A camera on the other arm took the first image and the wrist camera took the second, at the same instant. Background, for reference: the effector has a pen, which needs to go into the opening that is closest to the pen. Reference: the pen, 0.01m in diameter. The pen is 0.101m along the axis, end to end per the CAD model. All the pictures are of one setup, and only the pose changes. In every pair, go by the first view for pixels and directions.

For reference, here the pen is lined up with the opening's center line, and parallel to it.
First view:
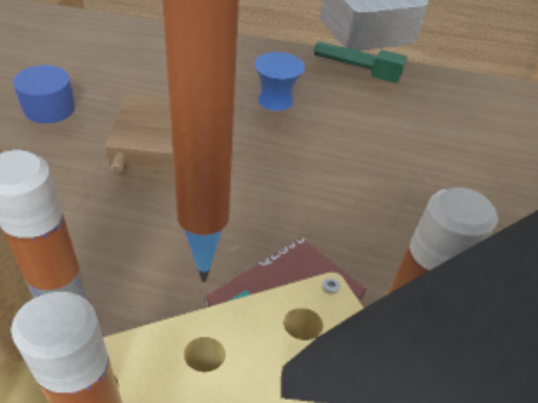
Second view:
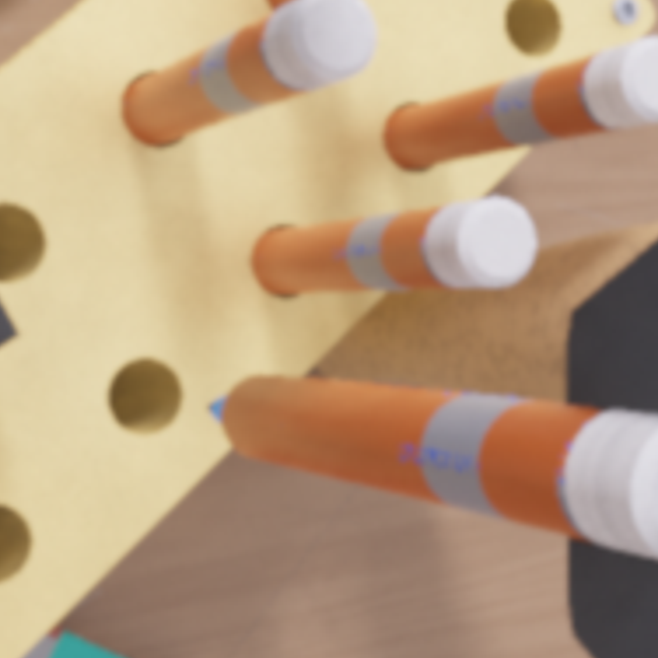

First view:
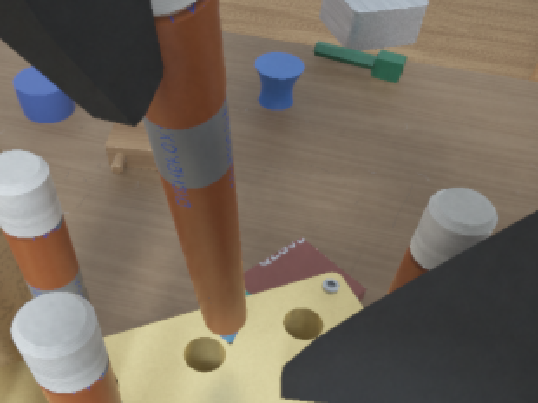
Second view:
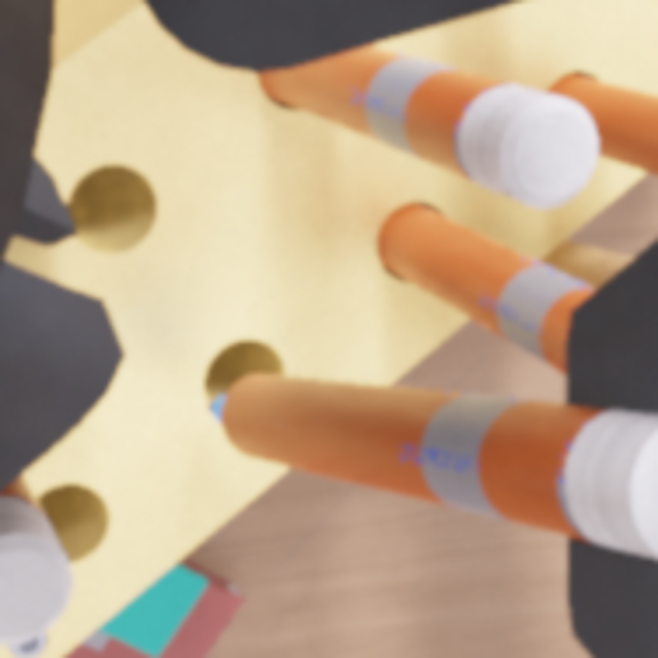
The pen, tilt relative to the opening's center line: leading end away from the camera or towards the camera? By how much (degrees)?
14 deg away
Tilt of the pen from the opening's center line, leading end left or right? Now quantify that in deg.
6 deg right
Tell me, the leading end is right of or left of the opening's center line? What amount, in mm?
7 mm right
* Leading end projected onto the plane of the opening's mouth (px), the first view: (229, 357)

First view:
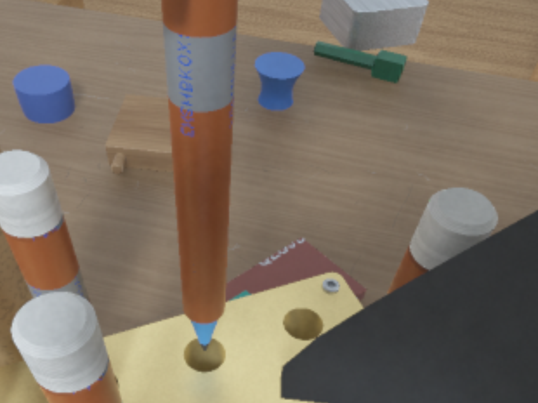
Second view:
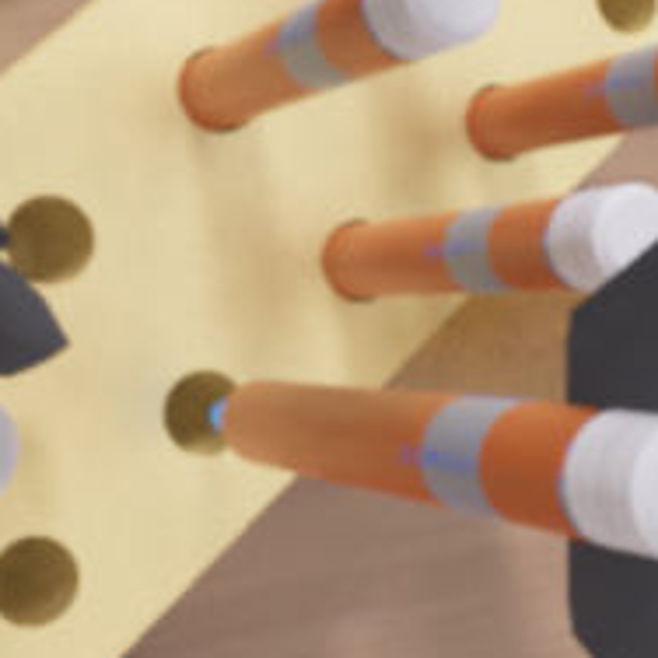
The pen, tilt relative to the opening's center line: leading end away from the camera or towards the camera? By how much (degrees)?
0 deg
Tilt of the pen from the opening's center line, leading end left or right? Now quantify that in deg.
0 deg
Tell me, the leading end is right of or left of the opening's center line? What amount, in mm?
0 mm
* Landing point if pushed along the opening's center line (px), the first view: (204, 354)

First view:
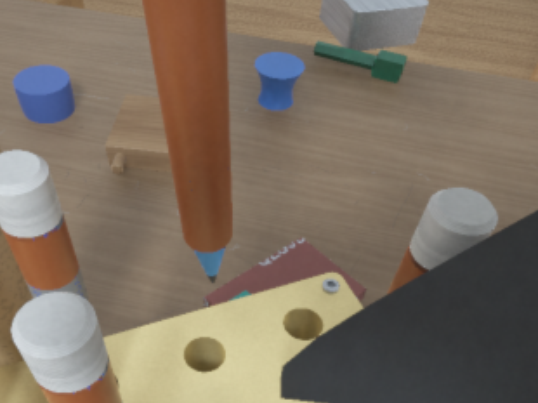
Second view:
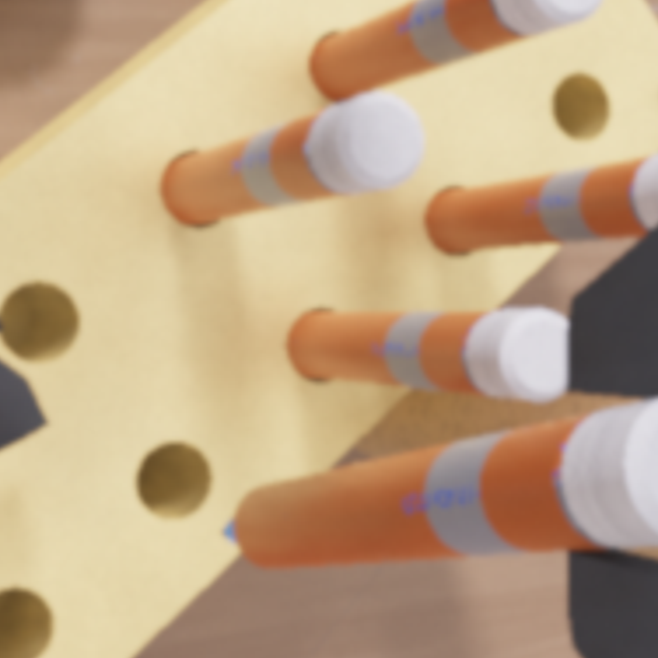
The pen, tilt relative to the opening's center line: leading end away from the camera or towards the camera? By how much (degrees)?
9 deg away
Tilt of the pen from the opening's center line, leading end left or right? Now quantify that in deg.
4 deg right
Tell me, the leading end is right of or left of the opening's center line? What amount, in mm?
2 mm right
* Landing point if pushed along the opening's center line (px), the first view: (212, 343)
